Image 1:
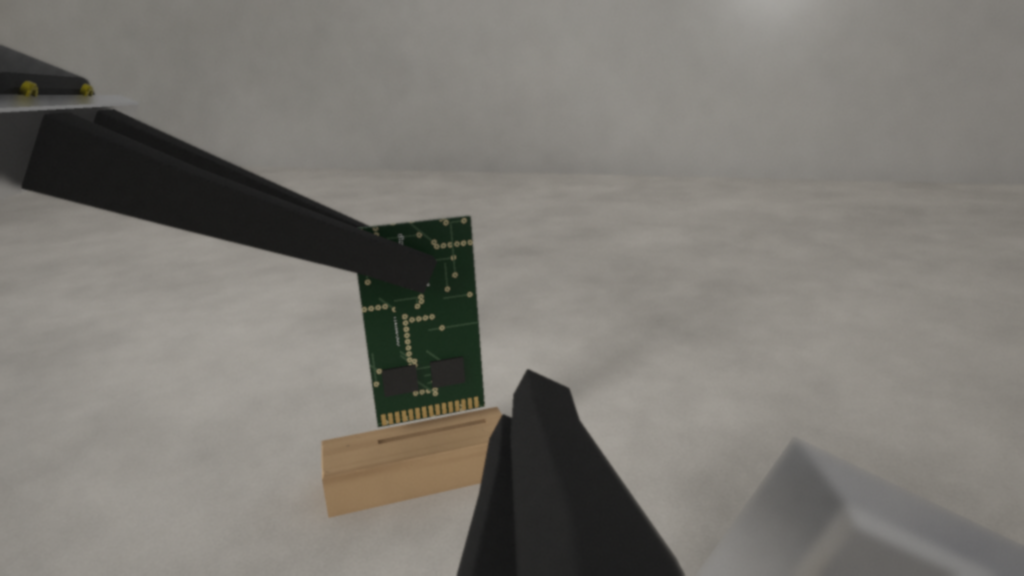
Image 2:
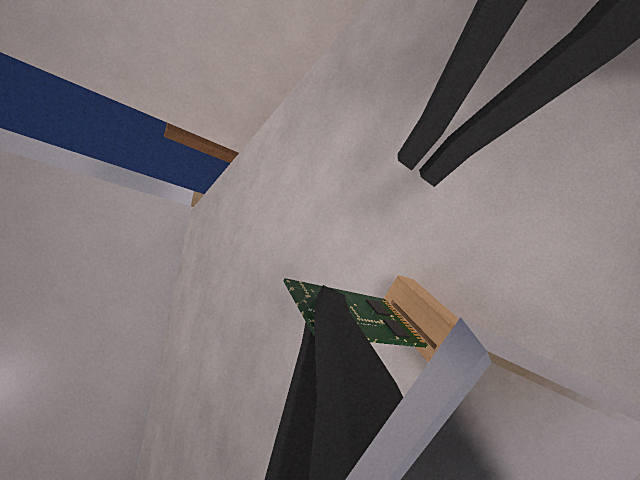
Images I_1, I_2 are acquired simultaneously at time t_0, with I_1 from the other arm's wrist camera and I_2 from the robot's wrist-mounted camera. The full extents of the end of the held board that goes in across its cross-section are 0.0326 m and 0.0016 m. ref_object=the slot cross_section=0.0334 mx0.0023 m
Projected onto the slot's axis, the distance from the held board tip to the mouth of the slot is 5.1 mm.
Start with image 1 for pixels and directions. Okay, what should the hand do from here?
It's lined up and straight, so slide it straight in.
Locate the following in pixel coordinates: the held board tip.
(432,416)
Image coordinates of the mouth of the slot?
(433,431)
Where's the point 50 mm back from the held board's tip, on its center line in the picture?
(415,256)
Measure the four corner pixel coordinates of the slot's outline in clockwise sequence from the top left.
(377,440), (485,418), (487,422), (378,444)
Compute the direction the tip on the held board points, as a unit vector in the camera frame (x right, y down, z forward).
[0.05, 0.95, 0.31]
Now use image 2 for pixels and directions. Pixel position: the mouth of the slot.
(411,322)
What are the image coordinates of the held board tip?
(404,321)
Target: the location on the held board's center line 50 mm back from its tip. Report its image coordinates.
(318,307)
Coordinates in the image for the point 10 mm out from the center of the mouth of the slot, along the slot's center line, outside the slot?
(397,320)
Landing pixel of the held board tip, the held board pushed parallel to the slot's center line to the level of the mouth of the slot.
(411,322)
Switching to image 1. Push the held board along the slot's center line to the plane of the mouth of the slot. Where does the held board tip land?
(433,430)
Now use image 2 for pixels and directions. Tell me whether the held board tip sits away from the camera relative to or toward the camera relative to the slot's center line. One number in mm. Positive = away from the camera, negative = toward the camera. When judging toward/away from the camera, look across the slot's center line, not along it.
0
